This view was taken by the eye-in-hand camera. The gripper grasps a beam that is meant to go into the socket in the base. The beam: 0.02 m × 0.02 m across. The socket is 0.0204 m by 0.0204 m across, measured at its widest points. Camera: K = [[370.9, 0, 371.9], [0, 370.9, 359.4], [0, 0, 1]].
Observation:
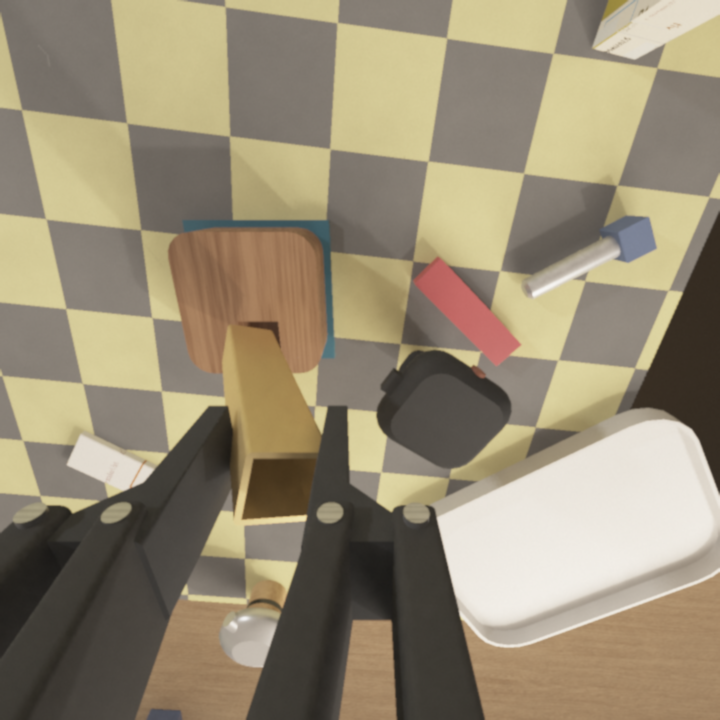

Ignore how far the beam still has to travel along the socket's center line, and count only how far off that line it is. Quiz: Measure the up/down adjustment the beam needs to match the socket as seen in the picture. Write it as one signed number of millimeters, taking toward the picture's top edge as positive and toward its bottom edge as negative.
-3 mm

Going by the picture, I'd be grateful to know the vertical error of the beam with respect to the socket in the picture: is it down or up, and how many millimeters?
Up, 3 mm

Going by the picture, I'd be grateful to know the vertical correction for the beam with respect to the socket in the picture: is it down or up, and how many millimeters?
Down, 3 mm

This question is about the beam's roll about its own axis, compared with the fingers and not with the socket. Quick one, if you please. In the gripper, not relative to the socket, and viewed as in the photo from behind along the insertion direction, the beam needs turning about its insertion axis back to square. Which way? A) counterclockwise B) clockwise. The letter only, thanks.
A

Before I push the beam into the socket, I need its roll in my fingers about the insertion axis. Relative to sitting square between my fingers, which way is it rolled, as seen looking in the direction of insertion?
Clockwise

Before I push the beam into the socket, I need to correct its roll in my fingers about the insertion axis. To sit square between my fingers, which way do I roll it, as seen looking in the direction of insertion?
Counterclockwise

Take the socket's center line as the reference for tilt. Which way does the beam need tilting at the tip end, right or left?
Right

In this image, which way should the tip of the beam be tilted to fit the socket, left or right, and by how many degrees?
Right, 22 degrees

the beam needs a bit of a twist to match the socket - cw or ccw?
ccw

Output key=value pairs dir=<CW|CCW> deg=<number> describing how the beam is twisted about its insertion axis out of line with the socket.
dir=CW deg=16
